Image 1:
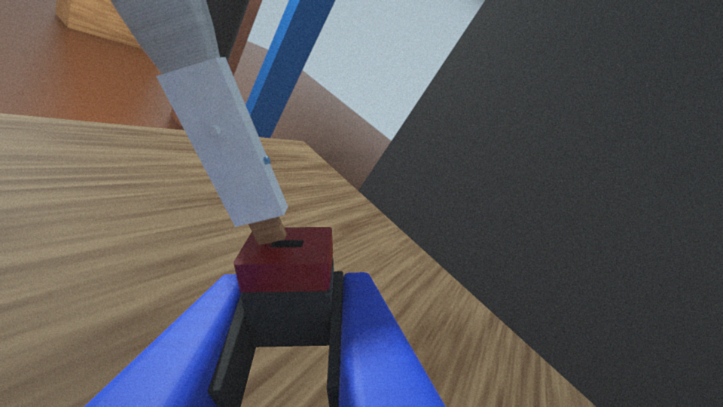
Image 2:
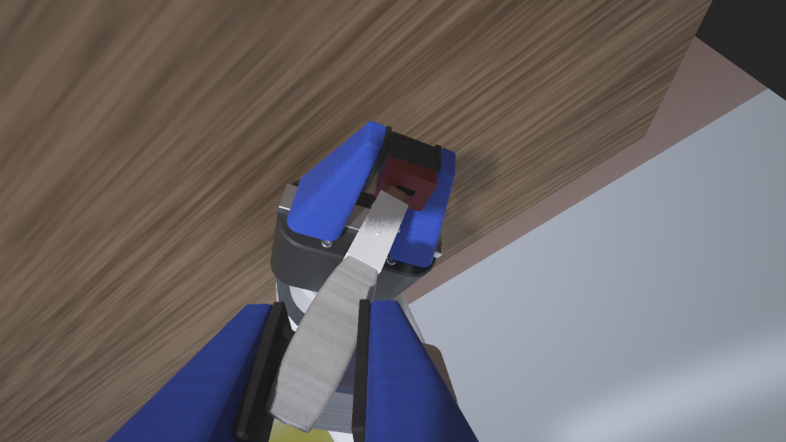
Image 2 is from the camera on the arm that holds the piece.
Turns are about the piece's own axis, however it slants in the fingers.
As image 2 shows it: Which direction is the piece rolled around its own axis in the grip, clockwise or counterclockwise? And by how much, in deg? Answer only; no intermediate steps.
Clockwise, 23.8°

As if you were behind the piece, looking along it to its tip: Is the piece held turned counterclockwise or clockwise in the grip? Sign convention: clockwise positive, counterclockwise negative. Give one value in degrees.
23.8

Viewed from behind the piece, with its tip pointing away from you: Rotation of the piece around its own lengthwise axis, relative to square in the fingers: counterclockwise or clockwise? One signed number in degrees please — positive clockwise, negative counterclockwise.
23.8

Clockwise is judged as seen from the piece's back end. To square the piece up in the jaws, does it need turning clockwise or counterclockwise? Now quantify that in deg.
Counterclockwise, 23.8°
